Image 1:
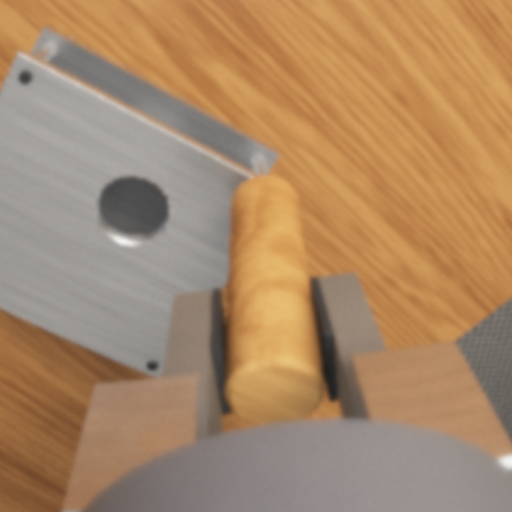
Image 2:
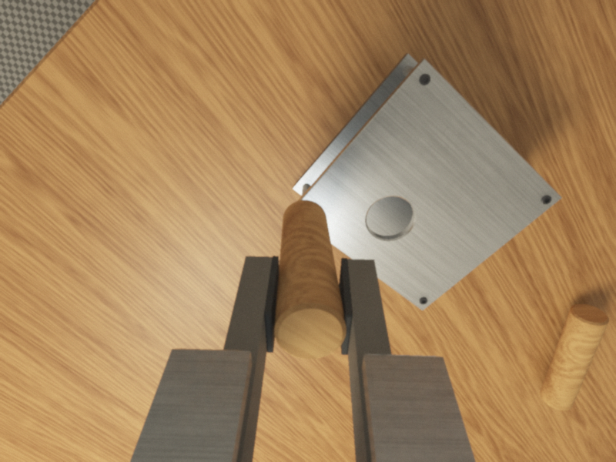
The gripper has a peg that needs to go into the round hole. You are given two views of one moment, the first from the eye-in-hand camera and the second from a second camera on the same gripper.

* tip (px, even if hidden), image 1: (265, 203)
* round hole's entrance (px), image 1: (132, 211)
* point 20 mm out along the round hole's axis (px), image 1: (125, 243)
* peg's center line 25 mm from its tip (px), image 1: (267, 248)
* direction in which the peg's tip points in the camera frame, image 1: [-0.04, -0.52, 0.85]
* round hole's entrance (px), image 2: (390, 219)
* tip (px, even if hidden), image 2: (304, 219)
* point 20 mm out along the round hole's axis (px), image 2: (398, 239)
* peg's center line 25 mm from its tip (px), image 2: (305, 243)
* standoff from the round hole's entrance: 5 mm
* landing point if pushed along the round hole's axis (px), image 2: (305, 215)
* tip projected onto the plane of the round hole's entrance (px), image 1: (264, 197)

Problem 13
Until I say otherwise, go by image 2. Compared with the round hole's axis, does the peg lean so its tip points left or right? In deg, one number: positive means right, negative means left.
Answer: -3.0

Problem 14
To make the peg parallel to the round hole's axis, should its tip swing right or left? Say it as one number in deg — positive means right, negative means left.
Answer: +3.0

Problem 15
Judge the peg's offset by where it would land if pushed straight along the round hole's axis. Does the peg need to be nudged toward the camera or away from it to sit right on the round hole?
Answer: Away from it

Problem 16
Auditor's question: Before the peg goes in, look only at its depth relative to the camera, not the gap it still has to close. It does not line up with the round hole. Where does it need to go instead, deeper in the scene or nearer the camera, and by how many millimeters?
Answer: Deeper in the scene, 10 mm

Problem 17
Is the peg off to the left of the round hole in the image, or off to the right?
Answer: It's off to the left.

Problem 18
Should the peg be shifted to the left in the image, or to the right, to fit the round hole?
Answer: It should be shifted to the right.

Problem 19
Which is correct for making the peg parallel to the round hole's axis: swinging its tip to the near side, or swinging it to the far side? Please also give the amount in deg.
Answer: near side, 1.4°

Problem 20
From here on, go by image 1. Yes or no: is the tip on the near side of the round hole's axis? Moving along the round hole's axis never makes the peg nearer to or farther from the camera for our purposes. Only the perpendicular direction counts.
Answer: yes

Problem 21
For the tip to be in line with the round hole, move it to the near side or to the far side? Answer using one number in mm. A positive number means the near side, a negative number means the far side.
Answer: -7
